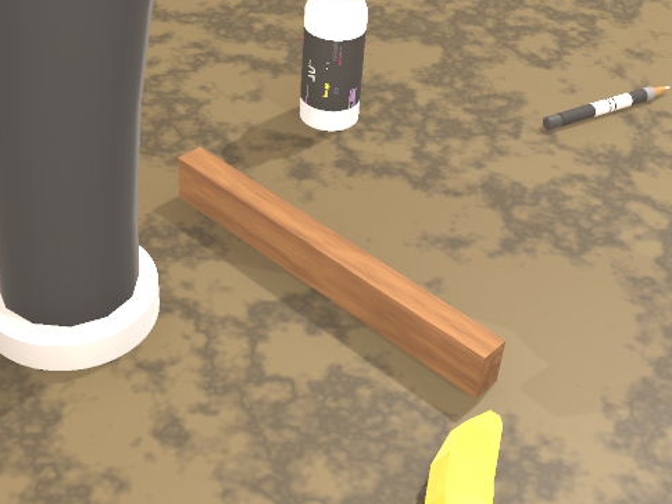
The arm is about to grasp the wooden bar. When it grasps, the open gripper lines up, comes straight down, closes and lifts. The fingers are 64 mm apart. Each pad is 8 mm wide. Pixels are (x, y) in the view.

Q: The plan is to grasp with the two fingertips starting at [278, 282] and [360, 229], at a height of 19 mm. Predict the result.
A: It's held firmly, and lifts cleanly.
